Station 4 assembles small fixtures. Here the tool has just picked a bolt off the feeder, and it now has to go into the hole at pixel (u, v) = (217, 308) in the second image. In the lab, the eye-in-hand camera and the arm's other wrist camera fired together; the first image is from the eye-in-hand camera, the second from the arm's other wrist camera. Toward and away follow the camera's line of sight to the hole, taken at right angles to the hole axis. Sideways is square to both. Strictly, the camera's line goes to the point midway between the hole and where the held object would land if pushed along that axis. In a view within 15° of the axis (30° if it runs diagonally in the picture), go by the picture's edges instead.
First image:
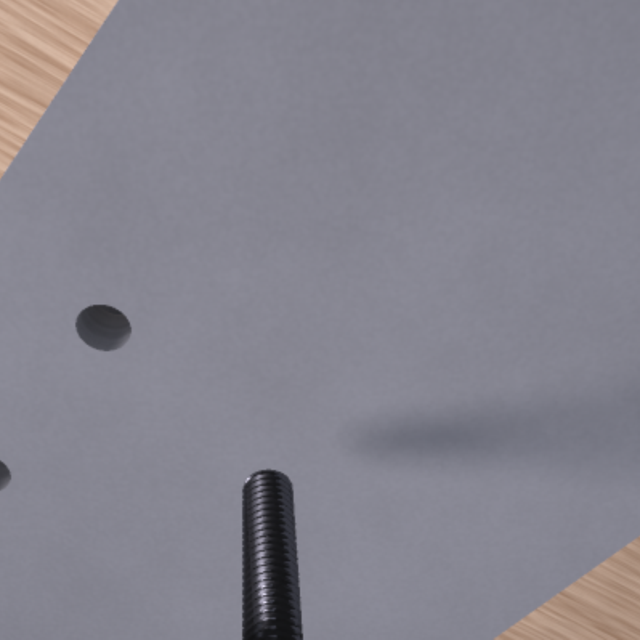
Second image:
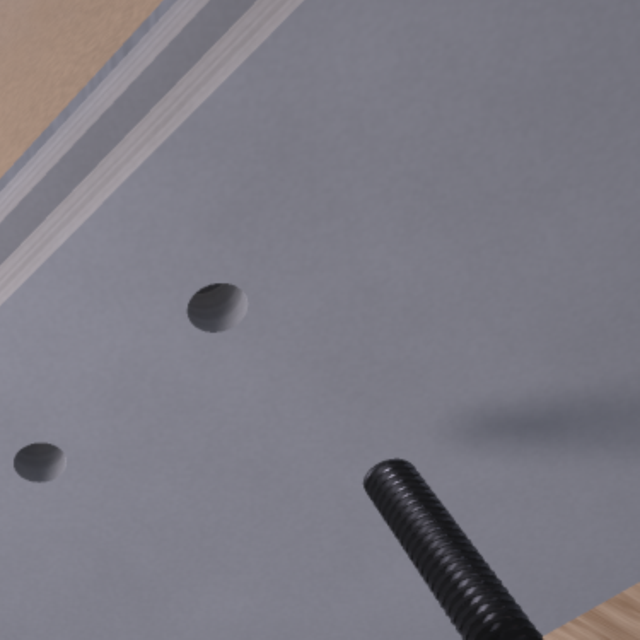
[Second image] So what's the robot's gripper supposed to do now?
Tilt the bolt's rear end 4° left, pivoting on its leading end. Move the bolt 7.8 mm left and 24.5 mm to the near side. Then push it straight in.
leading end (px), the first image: [267, 487]
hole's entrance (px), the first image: [103, 328]
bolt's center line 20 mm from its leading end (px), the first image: [272, 633]
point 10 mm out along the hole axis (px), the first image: [82, 380]
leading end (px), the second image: [388, 477]
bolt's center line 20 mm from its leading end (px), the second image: [498, 633]
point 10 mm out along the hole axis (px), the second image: [242, 364]
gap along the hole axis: 7.6 mm
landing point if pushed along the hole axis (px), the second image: [361, 430]
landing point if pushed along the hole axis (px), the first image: [271, 443]
